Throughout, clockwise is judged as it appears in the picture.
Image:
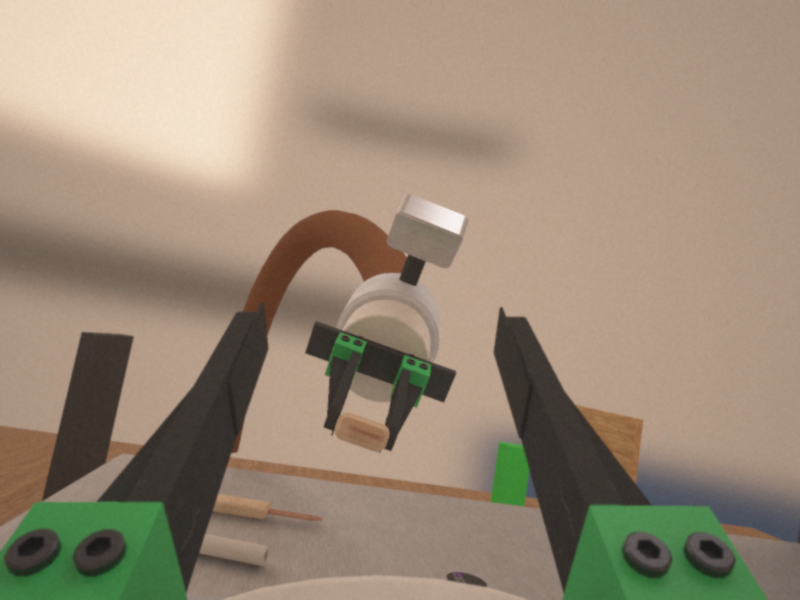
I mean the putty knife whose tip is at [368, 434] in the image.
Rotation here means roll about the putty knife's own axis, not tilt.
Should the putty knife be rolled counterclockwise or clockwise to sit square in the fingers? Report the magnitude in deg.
0 degrees
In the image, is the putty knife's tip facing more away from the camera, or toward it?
Toward
